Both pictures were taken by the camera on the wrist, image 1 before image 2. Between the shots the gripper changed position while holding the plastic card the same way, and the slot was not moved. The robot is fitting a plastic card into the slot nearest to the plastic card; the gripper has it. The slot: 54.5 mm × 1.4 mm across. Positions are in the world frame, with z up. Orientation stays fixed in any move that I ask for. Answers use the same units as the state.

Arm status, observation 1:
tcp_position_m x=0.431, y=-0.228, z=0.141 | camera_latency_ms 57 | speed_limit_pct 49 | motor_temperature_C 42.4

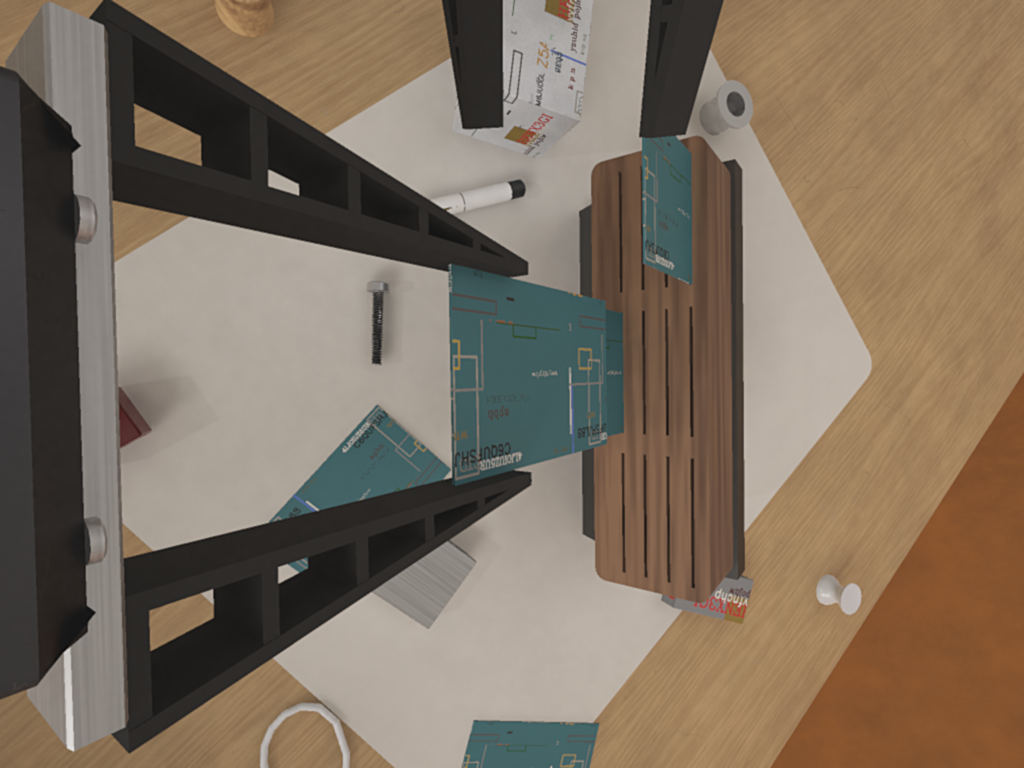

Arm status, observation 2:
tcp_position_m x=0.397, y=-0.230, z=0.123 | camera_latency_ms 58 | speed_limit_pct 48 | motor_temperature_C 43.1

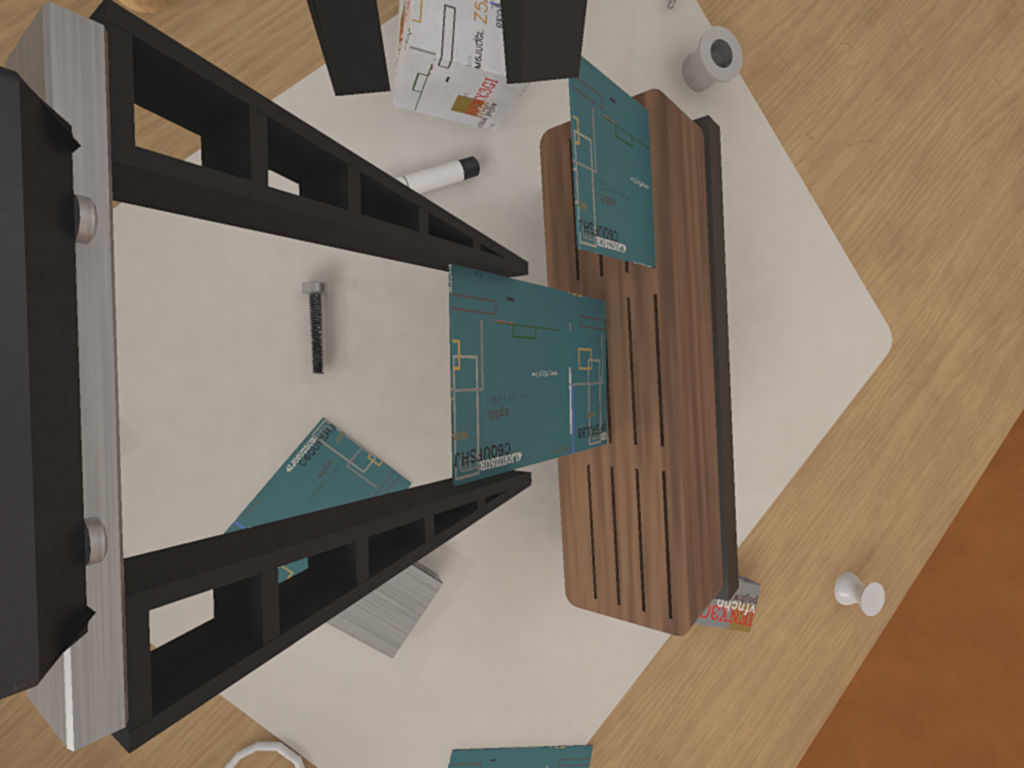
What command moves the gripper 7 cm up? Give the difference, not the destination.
x=0.000, y=0.000, z=0.070
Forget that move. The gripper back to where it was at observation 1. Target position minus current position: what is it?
x=0.034, y=0.002, z=0.018
